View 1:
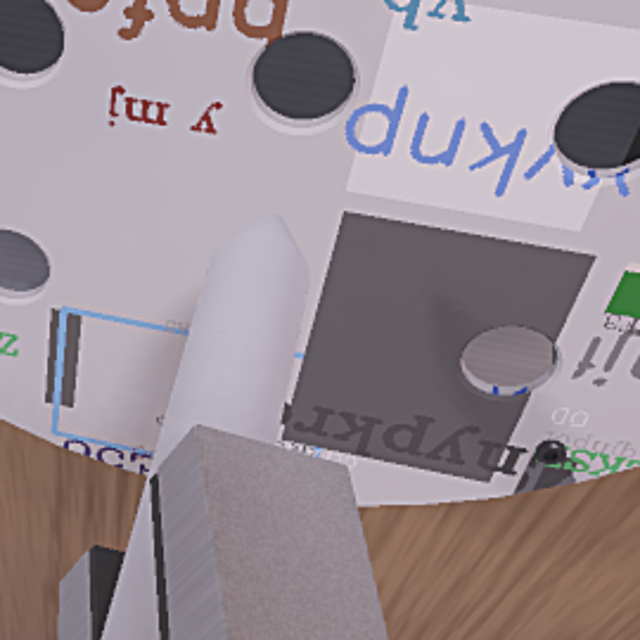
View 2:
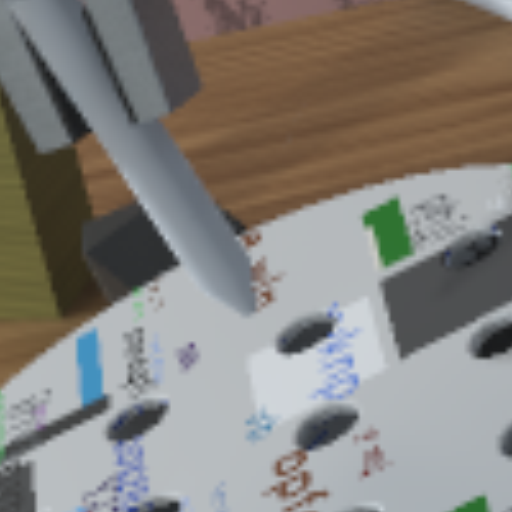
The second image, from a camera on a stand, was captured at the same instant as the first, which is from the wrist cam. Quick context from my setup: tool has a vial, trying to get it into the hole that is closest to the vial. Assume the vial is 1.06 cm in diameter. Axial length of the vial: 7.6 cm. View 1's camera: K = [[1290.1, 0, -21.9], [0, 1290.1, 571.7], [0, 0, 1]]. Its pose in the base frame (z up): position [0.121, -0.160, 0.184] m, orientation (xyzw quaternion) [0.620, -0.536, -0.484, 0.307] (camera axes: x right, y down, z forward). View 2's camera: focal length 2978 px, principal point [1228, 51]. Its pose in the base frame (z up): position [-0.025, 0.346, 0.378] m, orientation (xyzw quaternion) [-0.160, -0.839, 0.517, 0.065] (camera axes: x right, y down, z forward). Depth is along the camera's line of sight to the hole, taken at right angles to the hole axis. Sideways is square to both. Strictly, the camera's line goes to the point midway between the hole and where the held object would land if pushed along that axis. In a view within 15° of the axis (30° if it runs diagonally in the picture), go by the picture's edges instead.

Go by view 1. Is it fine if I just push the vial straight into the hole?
Yes. It's lined up and straight, so slide it straight in.
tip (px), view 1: [271, 222]
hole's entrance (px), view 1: [301, 84]
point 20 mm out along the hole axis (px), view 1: [278, 177]
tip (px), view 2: [249, 311]
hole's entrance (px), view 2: [326, 424]
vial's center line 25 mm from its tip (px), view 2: [182, 209]
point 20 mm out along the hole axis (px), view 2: [275, 347]
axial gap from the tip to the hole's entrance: 28.9 mm
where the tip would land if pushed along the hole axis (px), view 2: [324, 424]
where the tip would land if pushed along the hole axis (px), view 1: [305, 82]
